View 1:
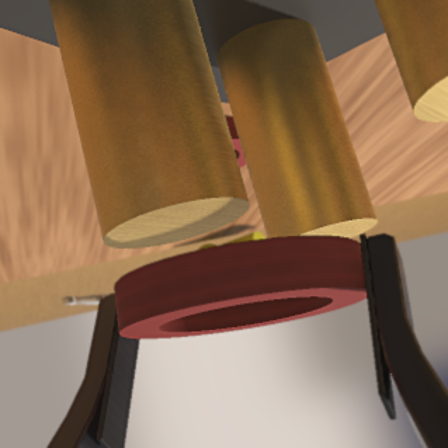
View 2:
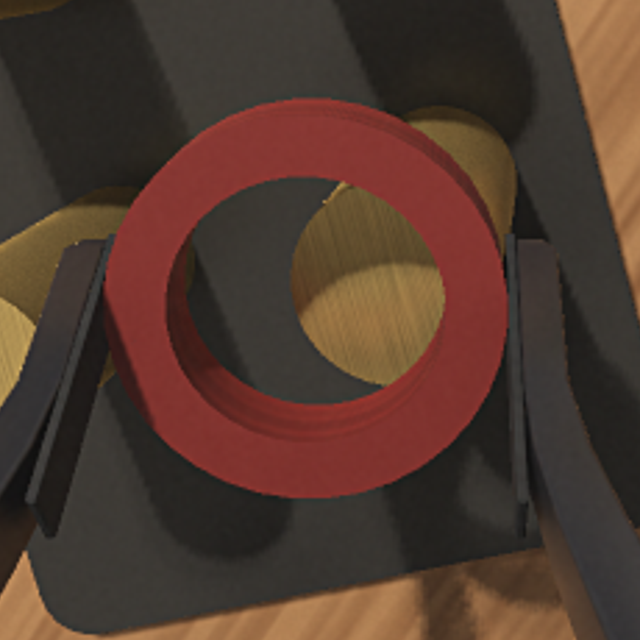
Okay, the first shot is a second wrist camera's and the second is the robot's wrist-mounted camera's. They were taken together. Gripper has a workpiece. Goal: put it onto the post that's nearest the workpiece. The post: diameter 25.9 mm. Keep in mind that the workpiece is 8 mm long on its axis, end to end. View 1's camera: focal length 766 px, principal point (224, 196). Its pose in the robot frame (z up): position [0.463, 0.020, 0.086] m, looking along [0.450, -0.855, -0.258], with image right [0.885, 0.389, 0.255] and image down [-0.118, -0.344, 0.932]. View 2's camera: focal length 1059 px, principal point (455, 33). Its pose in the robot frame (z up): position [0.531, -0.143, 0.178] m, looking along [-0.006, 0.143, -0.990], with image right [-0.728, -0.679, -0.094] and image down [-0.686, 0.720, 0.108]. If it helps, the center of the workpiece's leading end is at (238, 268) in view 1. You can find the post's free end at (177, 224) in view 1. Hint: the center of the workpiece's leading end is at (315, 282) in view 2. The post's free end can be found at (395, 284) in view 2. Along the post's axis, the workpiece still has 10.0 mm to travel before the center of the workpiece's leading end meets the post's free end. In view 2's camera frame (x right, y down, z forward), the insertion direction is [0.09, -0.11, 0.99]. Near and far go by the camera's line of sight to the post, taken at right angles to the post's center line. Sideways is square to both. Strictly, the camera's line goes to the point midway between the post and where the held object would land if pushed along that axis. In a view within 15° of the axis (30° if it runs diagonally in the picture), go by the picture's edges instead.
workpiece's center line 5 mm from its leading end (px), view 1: (243, 297)
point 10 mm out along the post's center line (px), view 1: (191, 280)
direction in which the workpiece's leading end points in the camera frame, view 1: [-0.15, -0.95, 0.27]
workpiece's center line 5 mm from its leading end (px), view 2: (309, 300)
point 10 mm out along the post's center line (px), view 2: (381, 314)
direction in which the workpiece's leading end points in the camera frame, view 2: [0.00, -0.15, 0.99]
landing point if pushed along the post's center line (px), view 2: (333, 254)
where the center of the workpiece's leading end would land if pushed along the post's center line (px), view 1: (223, 213)
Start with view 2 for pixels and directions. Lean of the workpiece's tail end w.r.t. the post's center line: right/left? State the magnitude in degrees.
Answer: right, 6 degrees
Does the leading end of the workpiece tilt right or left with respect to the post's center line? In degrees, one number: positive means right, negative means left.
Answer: -6
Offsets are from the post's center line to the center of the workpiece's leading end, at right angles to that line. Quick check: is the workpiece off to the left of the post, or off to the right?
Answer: It's off to the left.
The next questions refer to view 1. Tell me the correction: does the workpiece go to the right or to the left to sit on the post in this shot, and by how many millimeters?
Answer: To the left, 8.2 millimeters
